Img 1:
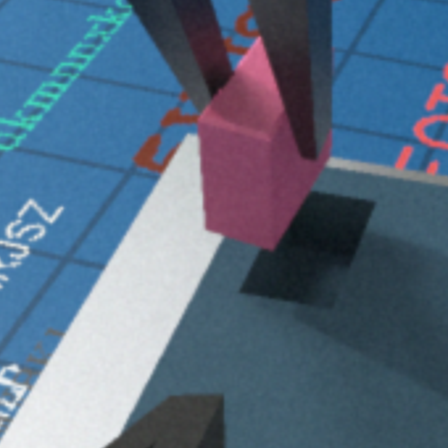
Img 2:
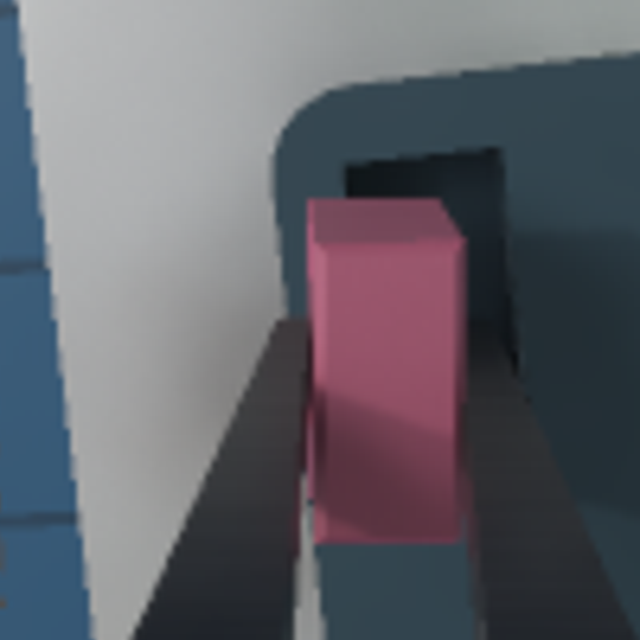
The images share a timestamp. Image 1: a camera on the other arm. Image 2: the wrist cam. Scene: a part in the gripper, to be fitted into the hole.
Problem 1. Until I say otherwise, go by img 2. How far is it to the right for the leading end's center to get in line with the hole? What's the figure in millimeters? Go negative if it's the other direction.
7
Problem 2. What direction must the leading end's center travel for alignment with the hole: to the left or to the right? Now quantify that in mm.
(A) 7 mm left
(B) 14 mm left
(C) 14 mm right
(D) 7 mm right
D
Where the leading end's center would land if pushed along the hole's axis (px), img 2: (373, 312)
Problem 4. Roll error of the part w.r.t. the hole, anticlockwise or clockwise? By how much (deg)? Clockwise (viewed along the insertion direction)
6 degrees clockwise
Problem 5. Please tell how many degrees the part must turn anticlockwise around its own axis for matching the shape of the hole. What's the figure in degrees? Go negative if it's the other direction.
6
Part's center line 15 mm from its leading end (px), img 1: (268, 133)
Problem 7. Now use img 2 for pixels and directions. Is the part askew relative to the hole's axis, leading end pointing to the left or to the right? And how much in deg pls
4 degrees left
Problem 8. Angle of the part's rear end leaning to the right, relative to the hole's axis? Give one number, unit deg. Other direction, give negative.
4
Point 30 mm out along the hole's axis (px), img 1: (305, 114)
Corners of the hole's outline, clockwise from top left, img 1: (290, 187), (376, 201), (332, 309), (238, 292)
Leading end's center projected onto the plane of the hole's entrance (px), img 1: (272, 240)
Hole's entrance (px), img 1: (310, 245)
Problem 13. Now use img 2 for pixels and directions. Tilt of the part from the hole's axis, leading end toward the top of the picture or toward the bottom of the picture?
Up
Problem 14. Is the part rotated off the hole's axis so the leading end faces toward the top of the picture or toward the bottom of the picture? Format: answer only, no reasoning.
Up
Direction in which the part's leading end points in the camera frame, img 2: [-0.06, -0.11, 0.99]
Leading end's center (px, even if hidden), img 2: (372, 327)
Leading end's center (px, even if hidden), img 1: (270, 195)
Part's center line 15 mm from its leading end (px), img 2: (381, 362)
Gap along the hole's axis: 11 mm
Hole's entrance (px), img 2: (437, 299)
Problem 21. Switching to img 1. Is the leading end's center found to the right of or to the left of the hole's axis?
Left
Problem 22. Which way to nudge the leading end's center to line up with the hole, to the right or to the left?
Right
